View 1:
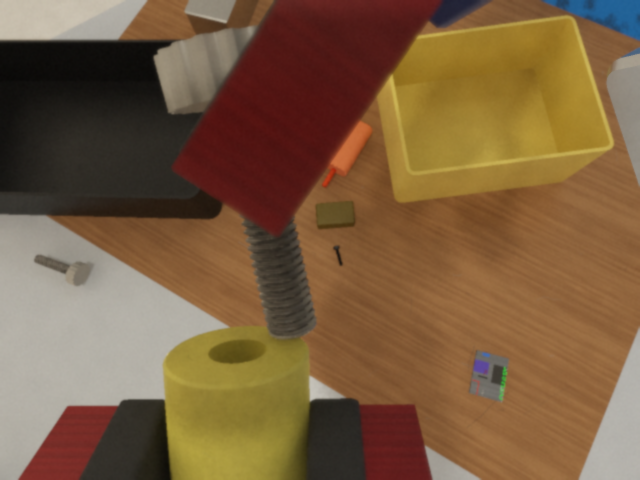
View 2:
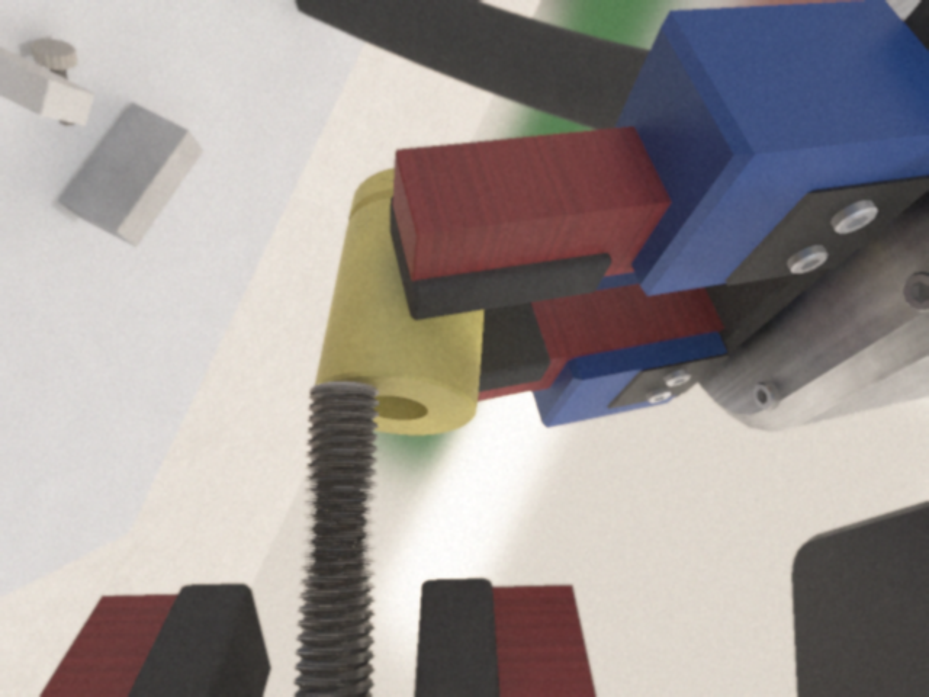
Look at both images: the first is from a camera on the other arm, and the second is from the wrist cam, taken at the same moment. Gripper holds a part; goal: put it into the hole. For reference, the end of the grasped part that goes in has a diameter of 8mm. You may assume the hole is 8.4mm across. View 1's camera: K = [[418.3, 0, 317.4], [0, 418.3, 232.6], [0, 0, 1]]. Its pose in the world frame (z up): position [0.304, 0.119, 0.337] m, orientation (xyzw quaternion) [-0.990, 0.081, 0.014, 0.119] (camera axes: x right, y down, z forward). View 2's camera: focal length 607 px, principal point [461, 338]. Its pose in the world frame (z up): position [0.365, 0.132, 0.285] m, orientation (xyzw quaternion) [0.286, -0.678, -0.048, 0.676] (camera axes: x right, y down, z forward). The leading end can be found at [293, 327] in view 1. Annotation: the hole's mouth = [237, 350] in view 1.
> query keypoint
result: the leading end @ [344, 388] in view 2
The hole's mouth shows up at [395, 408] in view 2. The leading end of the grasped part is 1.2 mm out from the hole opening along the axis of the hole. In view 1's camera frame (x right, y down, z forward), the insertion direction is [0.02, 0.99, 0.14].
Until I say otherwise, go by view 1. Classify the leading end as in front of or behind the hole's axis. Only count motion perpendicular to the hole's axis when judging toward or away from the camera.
behind
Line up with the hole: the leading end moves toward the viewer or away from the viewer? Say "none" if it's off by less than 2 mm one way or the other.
toward
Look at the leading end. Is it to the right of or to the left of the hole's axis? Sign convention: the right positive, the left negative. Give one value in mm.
8.3
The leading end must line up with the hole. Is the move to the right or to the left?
left
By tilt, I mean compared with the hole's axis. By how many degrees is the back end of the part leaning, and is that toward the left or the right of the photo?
11°, toward the left.
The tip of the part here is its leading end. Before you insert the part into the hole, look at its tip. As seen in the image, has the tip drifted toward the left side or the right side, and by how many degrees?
The right side, 11 degrees
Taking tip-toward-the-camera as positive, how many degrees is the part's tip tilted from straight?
-5 degrees
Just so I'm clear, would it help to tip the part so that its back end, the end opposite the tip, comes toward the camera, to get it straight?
No
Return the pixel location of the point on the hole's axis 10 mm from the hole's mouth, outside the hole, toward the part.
[234, 283]
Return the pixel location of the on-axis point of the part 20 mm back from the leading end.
[264, 204]
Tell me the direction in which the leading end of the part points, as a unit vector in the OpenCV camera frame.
[0.19, 0.95, 0.25]
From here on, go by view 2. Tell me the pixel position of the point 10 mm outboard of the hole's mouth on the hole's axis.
[384, 488]
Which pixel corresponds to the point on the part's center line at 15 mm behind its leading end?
[339, 528]
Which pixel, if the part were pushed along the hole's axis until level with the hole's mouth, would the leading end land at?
[346, 379]
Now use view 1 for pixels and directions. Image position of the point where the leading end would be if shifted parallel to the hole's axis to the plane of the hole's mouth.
[293, 335]
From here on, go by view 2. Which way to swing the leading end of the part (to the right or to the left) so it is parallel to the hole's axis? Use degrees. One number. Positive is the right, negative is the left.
7
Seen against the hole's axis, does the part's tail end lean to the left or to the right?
right
